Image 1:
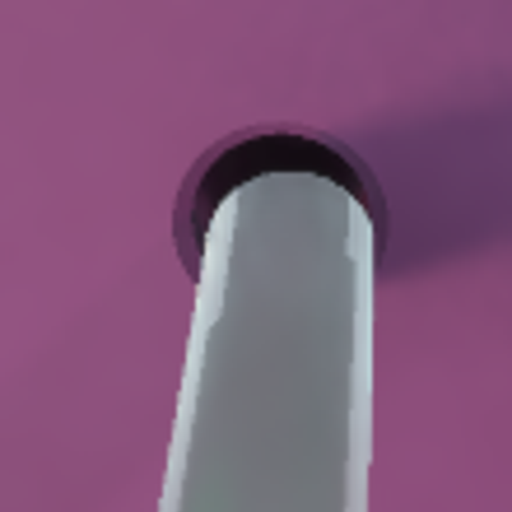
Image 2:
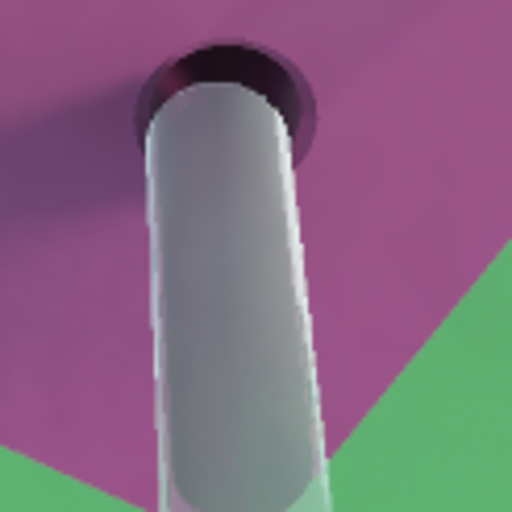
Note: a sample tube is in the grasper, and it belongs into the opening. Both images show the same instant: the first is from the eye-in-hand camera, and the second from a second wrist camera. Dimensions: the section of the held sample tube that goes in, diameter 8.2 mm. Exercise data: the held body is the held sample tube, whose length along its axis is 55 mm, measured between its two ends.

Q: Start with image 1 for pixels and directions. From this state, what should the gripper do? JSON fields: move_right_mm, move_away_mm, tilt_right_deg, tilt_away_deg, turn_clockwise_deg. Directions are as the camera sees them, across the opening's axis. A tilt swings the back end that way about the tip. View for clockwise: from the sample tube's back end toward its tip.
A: {"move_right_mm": -0.6, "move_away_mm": -0.1, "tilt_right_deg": 0, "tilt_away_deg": 0, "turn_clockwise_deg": 0}
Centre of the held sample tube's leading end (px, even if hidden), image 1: [291, 244]
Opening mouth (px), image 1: [280, 225]
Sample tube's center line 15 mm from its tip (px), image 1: [278, 367]
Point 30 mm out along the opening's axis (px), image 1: [249, 492]
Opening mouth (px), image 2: [226, 120]
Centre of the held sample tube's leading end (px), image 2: [216, 138]
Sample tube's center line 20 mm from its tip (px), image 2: [232, 341]
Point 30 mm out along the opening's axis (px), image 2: [252, 435]
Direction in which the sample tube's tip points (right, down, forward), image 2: [-0.05, -0.68, 0.73]
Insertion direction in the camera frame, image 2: [-0.05, -0.68, 0.73]
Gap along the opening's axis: 2.1 mm
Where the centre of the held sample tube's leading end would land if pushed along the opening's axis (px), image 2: [215, 118]
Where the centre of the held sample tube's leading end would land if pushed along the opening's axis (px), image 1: [293, 228]
